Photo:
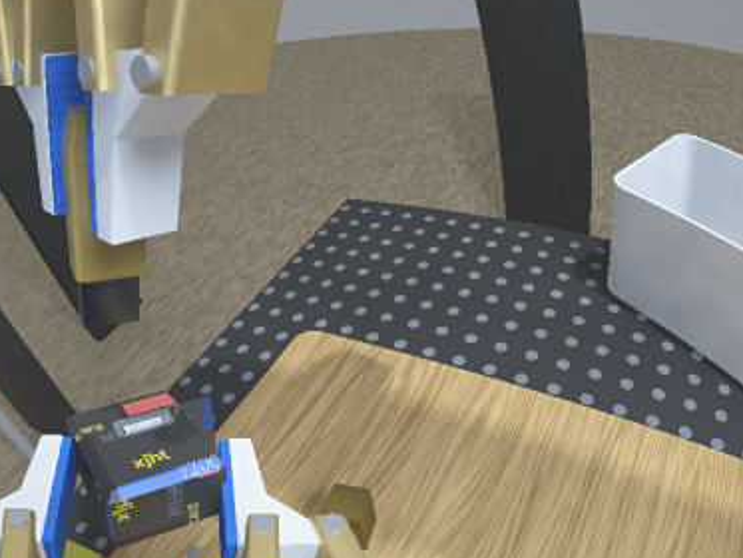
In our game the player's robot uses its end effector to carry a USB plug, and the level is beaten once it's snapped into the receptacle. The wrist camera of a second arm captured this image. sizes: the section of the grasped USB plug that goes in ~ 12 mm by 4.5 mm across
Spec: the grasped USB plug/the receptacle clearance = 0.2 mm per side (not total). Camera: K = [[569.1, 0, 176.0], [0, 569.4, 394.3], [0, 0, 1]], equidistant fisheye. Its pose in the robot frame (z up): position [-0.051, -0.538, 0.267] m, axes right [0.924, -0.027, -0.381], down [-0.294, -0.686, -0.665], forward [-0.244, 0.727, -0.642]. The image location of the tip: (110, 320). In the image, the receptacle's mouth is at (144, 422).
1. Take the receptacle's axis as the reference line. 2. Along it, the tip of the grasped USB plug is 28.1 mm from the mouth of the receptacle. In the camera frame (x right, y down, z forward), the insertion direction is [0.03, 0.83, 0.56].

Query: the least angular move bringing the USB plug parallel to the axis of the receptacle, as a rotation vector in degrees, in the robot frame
[-5, -3, 2]
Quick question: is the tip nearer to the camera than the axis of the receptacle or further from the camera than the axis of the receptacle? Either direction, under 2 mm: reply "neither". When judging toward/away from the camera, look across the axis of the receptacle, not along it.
neither
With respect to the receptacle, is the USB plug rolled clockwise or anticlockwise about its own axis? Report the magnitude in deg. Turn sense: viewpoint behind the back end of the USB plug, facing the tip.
clockwise, 7 degrees
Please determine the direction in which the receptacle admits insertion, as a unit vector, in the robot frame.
[-0.35, -0.16, -0.92]
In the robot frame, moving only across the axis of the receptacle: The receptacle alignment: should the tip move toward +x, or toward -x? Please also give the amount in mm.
+x, 5.1 mm
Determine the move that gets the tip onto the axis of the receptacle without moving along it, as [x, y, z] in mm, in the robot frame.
[5.1, 1.5, -2.2]
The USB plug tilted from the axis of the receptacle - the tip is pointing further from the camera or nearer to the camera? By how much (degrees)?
further, 6 degrees
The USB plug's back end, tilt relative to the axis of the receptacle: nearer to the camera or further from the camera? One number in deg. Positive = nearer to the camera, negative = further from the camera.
+6
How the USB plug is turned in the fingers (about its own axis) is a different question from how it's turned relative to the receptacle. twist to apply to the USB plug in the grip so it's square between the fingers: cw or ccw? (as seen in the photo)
ccw
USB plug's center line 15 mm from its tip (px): (106, 255)
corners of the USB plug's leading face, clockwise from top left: (80, 318), (135, 310), (140, 321), (83, 330)
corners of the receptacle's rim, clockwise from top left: (116, 423), (163, 410), (171, 420), (123, 434)
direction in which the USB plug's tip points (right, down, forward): [-0.02, 0.77, 0.63]
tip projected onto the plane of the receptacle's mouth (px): (120, 426)
